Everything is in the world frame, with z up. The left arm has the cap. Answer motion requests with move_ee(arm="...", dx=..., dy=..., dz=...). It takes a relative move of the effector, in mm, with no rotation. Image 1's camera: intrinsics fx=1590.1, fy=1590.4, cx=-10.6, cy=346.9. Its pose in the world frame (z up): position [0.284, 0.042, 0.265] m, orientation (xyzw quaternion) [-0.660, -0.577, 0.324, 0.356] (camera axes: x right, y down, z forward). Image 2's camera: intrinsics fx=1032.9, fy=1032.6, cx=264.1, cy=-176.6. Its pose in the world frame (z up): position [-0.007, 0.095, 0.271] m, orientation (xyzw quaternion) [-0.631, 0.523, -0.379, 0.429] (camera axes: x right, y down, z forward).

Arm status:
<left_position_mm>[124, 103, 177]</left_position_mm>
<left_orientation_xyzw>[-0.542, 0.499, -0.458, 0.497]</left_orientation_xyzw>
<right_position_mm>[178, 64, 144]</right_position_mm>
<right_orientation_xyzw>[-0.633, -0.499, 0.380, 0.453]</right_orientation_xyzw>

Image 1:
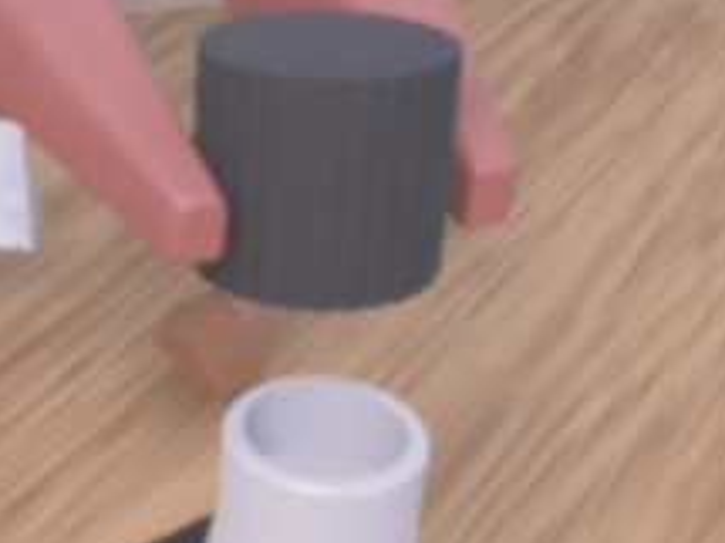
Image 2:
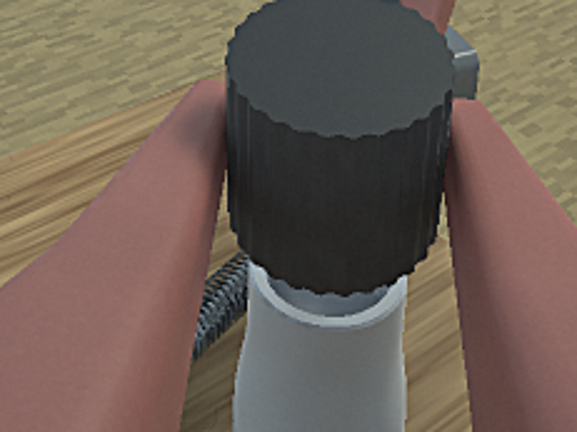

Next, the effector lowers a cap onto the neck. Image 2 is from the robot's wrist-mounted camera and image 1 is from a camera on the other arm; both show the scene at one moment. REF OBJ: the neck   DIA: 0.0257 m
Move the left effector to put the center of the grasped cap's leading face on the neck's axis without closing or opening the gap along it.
move_ee(arm="left", dx=9, dy=1, dz=0)
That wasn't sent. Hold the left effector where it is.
move_ee(arm="left", dx=0, dy=0, dz=0)
